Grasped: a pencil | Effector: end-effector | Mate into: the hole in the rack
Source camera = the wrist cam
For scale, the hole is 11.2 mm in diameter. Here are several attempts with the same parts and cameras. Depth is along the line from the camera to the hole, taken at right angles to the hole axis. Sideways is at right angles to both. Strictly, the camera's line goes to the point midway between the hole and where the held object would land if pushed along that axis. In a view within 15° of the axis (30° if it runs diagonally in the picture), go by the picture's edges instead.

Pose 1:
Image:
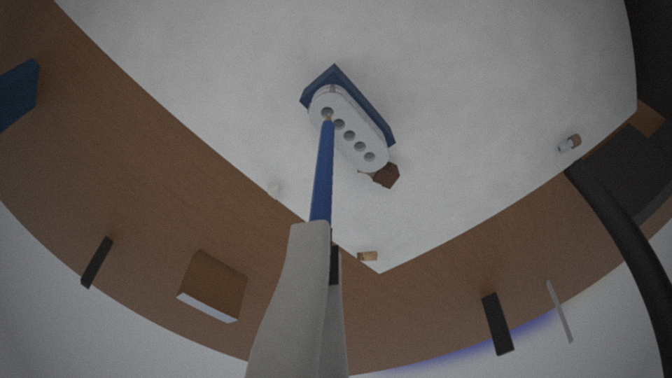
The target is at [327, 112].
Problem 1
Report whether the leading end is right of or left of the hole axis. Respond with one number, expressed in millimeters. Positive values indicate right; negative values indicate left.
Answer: +1.6
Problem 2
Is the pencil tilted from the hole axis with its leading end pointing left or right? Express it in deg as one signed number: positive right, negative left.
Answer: 0
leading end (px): [329, 114]

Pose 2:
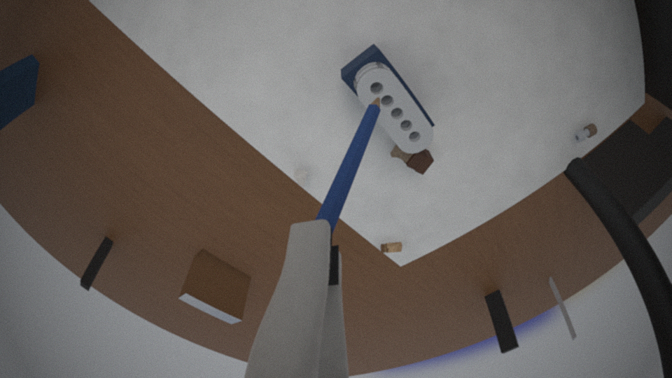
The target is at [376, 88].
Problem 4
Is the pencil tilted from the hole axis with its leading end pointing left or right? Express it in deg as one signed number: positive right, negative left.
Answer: +20
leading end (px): [379, 95]

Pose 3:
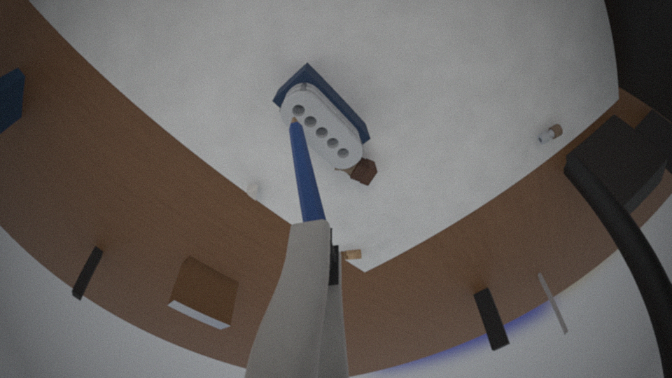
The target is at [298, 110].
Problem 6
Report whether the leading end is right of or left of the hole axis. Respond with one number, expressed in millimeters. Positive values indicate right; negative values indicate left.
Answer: -3.2
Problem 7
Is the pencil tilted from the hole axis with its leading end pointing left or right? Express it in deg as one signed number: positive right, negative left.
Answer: -9
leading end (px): [293, 116]

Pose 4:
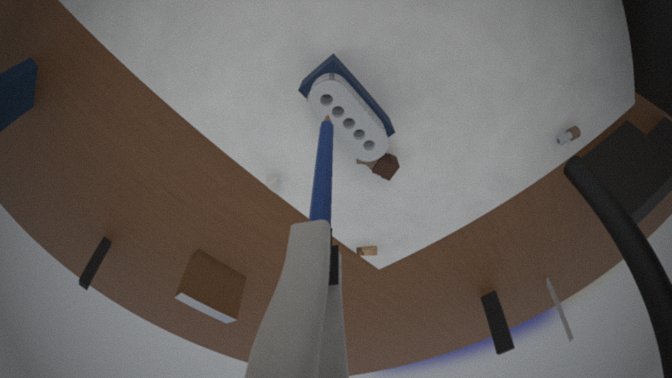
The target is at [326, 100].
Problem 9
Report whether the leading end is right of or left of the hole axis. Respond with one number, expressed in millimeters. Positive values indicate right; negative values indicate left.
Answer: +2.2
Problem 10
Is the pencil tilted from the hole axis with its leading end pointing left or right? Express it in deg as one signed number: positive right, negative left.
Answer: 0
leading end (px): [327, 114]

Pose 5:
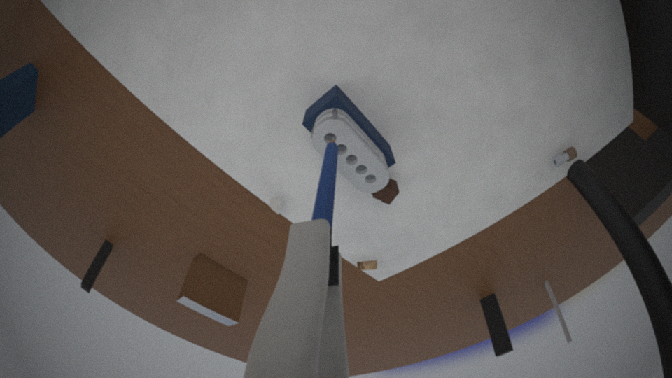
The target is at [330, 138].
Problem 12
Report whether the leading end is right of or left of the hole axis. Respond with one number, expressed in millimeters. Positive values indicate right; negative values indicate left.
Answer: +2.7
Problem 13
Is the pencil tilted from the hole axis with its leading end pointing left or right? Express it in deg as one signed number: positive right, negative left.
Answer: +2
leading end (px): [333, 138]

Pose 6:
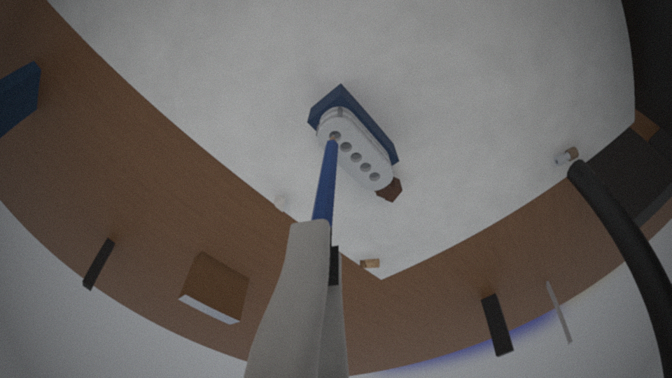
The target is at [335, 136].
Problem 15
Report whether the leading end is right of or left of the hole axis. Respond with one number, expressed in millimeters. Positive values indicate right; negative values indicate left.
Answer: -1.8
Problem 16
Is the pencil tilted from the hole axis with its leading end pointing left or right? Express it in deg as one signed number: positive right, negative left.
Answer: +2
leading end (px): [333, 135]

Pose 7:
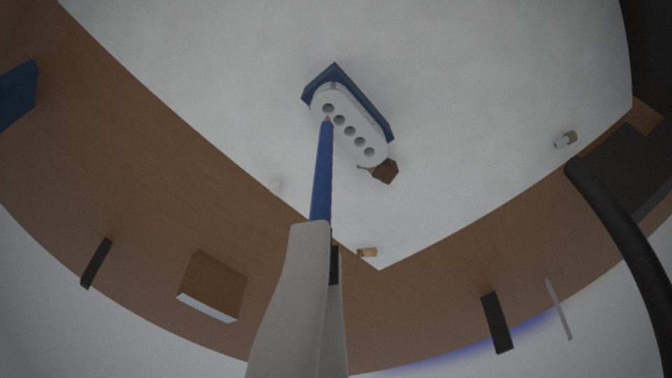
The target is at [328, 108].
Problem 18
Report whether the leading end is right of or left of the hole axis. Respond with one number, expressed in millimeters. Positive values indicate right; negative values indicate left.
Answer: 0.0
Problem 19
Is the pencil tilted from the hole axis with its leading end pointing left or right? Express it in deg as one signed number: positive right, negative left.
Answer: 0
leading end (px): [327, 114]

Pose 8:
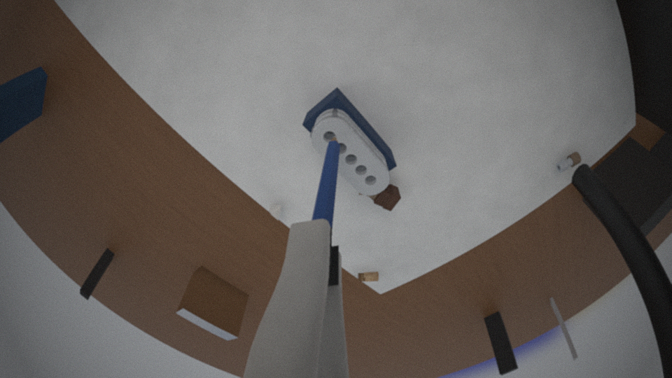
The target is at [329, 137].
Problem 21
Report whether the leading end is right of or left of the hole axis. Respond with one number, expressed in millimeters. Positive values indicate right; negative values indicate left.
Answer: +4.9
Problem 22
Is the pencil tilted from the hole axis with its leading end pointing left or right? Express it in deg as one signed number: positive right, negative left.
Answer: +2
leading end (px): [335, 136]
